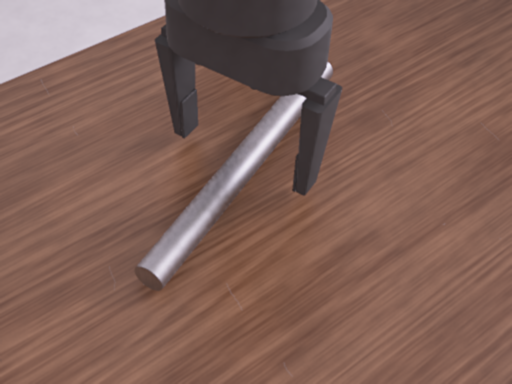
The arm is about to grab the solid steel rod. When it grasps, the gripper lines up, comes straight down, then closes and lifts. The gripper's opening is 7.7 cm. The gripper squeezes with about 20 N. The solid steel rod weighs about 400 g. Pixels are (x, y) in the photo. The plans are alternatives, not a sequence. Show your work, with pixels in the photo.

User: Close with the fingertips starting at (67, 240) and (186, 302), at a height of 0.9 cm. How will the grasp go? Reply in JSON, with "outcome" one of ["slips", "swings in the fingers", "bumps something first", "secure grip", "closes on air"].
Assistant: Way in: clear.
The fingers overlap it by 0.9 cm from their tips.
Width at the pads: 1.7 cm
Once gripped, the pads press on it about 5° from head-on.
Weight: about 400 g
Center of mass: (246, 160), 9.9 cm horizontally from the middle of where it's gripped
That's more twist than the pads can resist.
Answer: {"outcome": "swings in the fingers"}

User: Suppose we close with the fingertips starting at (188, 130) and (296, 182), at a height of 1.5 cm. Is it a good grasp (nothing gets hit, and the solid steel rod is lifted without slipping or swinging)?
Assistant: Way in: clear.
The fingers overlap it by 0.3 cm from their tips.
They meet a corner or a slope.
That's too steep for friction to hold.
Answer: No.

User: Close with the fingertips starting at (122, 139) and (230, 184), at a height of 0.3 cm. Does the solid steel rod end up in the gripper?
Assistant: Way in: a finger hits the solid steel rod at (237, 161).
Answer: No.

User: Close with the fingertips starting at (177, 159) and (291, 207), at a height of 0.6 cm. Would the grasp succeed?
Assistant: Way in: clear.
The fingers overlap it by 1.2 cm from their tips.
Width at the pads: 1.7 cm
Once gripped, the pads press on it head-on.
Weight: about 400 g
Center of mass: (246, 160), 1.8 cm horizontally from the middle of where it's gripped
The pads can hold that.
Answer: Yes.

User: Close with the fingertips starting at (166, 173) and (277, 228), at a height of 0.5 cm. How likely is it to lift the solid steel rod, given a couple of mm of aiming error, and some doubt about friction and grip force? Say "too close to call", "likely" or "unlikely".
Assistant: Way in: clear.
The fingers overlap it by 1.3 cm from their tips.
Width at the pads: 1.8 cm
Once gripped, the pads press on it head-on.
Weight: about 400 g
Center of mass: (246, 160), 3.2 cm horizontally from the middle of where it's gripped
The pads can hold that.
Answer: likely

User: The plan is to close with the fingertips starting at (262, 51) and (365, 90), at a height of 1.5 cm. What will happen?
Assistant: Way in: clear.
The fingers overlap it by 0.3 cm from their tips.
They meet a corner or a slope.
That's too steep for friction to hold.
Answer: It slips out of the fingers as they lift.
